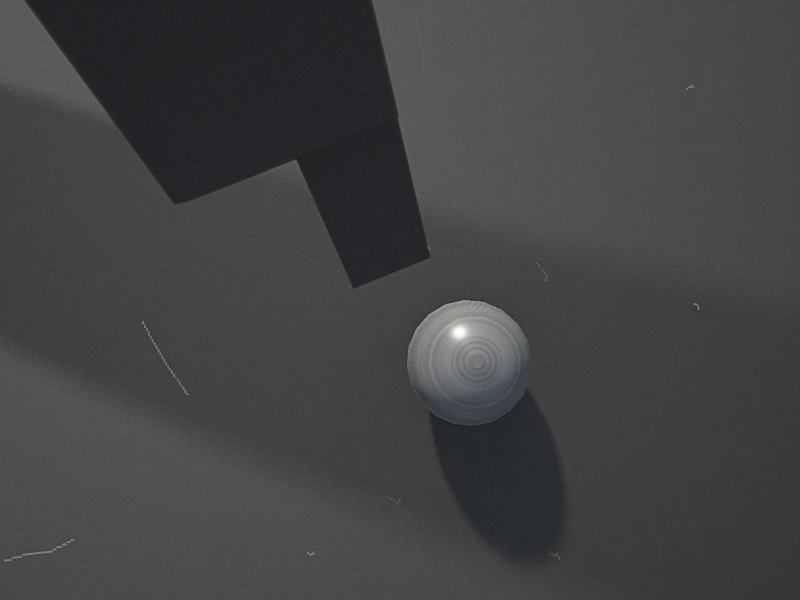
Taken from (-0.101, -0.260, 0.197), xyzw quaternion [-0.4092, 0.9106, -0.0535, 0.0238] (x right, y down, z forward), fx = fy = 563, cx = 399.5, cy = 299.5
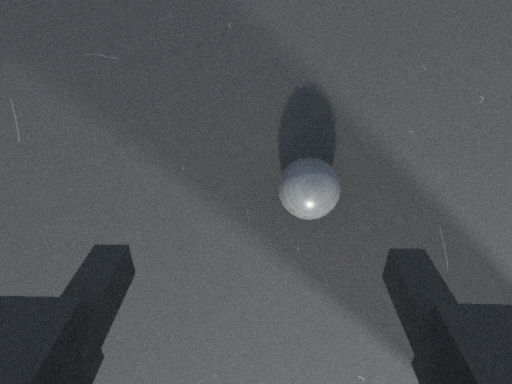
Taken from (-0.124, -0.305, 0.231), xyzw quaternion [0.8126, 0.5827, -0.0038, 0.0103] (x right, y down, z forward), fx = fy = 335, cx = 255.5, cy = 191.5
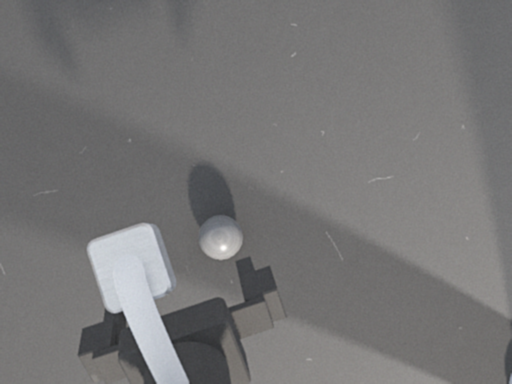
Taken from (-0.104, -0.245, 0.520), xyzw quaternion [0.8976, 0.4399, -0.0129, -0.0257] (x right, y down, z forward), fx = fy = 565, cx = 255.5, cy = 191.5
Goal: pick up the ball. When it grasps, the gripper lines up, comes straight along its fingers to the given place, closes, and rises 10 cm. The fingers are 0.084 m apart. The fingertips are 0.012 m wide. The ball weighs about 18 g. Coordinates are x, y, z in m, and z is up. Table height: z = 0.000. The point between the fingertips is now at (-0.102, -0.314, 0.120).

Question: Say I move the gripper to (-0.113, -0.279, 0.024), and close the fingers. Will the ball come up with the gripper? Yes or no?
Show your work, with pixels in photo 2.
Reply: Open fingertips: (239, 190) and (376, 192)
Their height above the table: 0.024 m
Way in: clear.
The fingers overlap it by 0.014 m from their tips.
Width at the pads: 0.036 m
Once gripped, the pads press on it about 20° from head-on.
Weight: about 18 g
Center of mass: (309, 188)
The pads can hold that.
Answer: Yes
